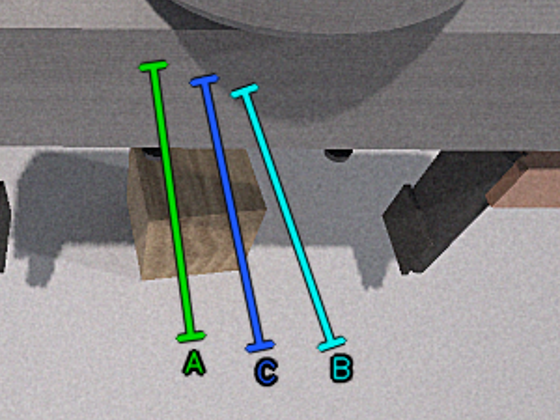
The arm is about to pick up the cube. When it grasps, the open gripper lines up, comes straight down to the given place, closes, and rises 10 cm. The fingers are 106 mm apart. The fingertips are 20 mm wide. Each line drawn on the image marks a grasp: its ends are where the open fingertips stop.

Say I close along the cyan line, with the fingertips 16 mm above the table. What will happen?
The fingers miss it, and close on air.
